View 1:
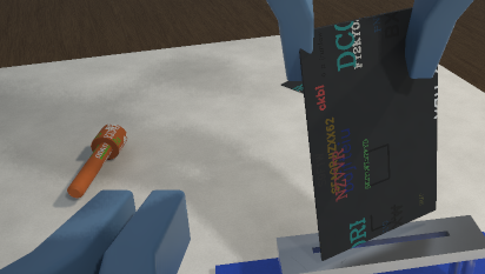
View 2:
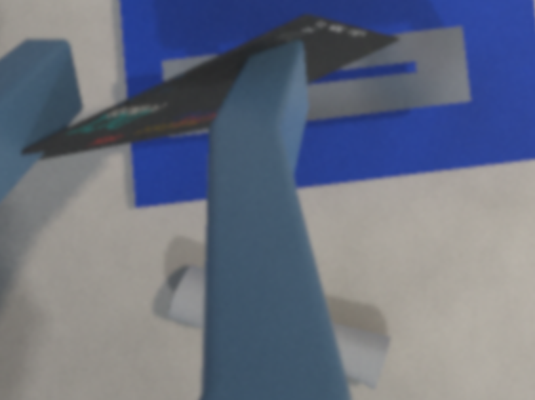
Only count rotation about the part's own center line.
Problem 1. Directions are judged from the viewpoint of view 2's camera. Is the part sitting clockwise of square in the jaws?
no

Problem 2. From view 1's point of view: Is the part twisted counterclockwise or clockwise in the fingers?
counterclockwise
